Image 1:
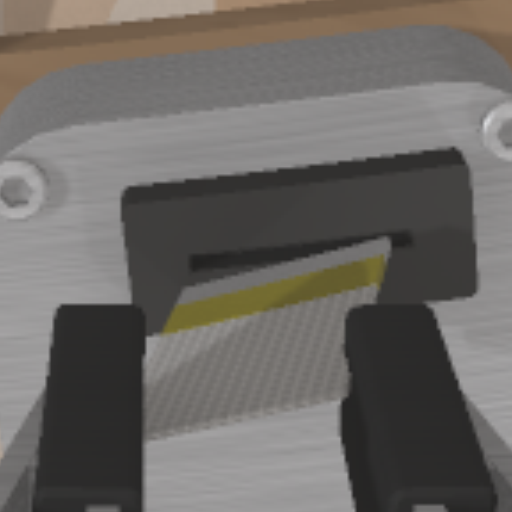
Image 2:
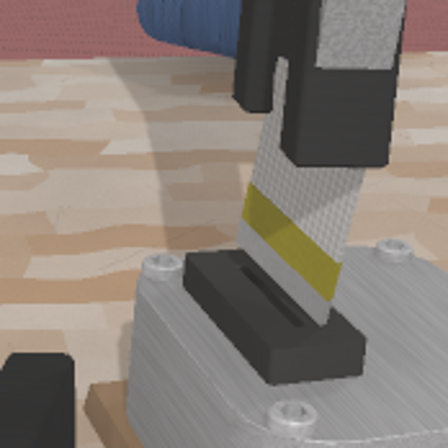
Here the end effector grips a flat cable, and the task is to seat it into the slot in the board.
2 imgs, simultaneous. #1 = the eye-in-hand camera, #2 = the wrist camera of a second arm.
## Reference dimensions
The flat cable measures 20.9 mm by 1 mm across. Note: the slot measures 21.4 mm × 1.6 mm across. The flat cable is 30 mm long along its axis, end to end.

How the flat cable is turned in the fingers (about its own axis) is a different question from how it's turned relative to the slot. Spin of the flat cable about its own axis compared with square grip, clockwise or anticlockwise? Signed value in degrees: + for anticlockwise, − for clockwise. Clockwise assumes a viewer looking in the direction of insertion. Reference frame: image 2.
21
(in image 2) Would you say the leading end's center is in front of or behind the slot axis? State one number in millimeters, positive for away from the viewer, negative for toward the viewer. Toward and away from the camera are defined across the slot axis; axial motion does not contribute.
-1.4
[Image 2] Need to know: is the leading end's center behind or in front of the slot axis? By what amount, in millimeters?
1.4 mm in front
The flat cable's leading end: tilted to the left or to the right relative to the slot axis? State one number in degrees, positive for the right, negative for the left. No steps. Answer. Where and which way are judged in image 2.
-7
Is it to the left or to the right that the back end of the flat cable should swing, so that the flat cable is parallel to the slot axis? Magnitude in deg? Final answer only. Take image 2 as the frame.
7° left
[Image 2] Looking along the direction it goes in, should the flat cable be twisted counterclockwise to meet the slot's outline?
No.
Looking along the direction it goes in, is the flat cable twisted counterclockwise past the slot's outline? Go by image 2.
Yes.
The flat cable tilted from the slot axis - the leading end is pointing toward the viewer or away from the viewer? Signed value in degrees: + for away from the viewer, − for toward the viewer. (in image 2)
12
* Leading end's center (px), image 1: (286, 267)
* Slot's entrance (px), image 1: (302, 252)
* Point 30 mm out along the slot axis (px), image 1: (330, 391)
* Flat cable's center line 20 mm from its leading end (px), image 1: (247, 364)
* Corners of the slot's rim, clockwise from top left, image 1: (191, 257), (411, 231), (412, 246), (193, 272)
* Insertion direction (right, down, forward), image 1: [0.04, -0.15, 0.99]
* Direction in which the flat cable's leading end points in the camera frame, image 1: [0.27, -0.19, 0.95]
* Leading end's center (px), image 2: (279, 281)
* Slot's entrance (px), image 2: (270, 293)
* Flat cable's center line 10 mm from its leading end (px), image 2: (293, 220)
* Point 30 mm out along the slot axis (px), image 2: (291, 88)
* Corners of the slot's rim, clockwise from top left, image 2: (237, 265), (247, 264), (307, 324), (296, 325)
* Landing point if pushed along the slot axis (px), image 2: (277, 298)
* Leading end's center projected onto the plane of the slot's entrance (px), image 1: (284, 257)
